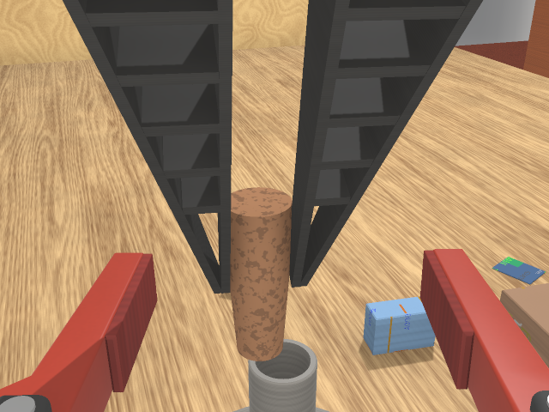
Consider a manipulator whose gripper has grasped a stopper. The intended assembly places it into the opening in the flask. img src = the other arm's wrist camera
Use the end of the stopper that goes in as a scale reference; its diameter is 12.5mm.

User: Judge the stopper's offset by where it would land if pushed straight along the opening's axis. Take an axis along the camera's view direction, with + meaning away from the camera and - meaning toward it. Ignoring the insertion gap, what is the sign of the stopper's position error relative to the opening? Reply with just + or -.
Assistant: -

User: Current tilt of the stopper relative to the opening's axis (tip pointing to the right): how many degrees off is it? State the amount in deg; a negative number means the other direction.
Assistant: 0

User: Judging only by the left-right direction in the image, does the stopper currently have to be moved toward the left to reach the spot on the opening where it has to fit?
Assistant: No
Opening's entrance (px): (282, 359)
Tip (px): (259, 345)
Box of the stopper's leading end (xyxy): [237, 331, 282, 361]
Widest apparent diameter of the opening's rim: 56 px
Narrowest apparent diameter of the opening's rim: 37 px
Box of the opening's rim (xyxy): [255, 341, 310, 379]
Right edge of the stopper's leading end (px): (282, 345)
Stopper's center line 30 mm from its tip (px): (258, 226)
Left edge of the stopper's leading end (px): (237, 345)
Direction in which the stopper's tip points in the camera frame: [0.00, 0.90, 0.44]
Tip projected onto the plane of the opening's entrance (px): (260, 382)
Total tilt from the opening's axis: 0°
